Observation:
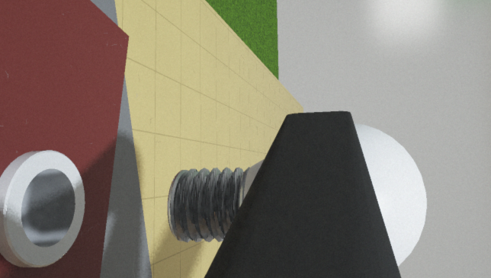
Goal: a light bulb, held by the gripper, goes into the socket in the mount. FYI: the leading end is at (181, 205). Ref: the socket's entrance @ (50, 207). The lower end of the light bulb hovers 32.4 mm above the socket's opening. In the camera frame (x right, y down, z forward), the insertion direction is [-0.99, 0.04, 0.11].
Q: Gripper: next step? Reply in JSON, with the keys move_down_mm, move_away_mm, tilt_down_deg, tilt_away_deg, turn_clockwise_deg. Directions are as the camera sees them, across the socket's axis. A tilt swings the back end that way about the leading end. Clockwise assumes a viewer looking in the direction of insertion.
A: {"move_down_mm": -0.3, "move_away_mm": -0.4, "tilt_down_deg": 0, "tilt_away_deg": 0, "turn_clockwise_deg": 0}
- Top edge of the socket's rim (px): (53, 168)
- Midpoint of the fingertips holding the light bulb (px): (326, 165)
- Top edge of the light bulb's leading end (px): (182, 171)
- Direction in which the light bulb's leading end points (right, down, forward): [-0.99, 0.04, 0.11]
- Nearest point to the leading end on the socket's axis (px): (180, 203)
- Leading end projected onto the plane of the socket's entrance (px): (51, 208)
